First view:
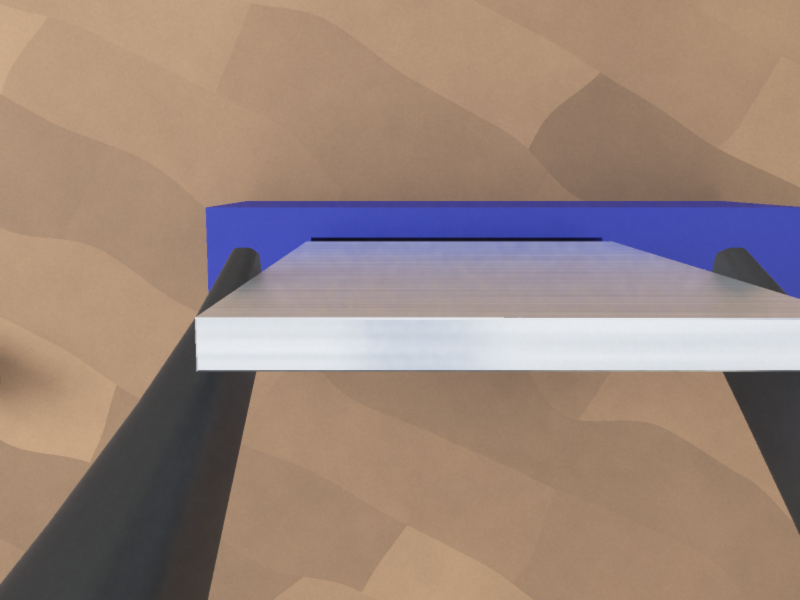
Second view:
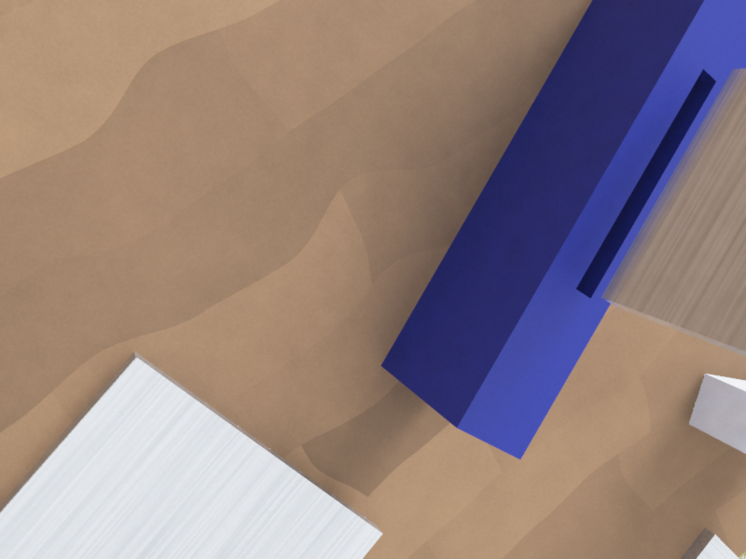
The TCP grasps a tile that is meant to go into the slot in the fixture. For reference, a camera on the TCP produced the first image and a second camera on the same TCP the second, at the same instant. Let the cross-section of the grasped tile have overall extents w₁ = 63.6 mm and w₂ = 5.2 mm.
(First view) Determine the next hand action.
It's lined up and straight, so guide it straight in.
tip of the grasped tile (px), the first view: [458, 253]
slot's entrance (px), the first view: [456, 250]
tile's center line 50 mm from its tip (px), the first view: [481, 283]
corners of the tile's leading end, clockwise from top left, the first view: [306, 241], [611, 241], [610, 266], [307, 266]
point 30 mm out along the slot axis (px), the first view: [467, 264]
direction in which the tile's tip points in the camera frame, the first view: [0.00, -0.14, 0.99]
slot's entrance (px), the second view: [646, 184]
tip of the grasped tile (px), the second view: [673, 188]
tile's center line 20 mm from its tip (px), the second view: [739, 198]
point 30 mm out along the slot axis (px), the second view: [741, 199]
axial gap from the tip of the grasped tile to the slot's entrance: 9.2 mm
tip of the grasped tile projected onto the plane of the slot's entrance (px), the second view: [646, 184]
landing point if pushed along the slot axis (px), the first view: [456, 250]
